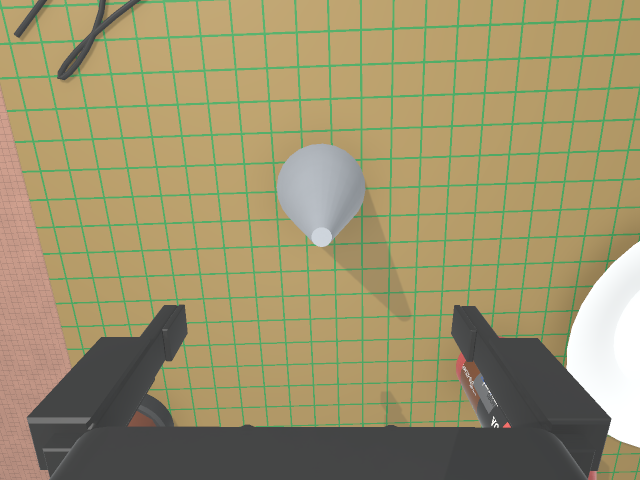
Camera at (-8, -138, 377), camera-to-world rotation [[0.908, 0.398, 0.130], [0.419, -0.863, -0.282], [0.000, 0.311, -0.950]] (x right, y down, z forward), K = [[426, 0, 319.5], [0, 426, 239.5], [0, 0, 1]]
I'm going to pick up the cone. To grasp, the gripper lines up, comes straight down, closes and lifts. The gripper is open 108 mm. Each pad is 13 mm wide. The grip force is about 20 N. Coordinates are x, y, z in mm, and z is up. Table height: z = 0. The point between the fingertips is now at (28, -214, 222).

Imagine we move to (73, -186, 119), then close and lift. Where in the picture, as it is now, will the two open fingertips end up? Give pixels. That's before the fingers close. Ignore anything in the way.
(317, 230) and (488, 230)

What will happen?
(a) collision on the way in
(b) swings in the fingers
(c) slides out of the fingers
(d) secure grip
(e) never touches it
a

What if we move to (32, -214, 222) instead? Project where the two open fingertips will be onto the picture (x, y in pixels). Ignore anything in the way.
(196, 322) and (460, 323)

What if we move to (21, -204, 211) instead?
(187, 281) and (442, 281)
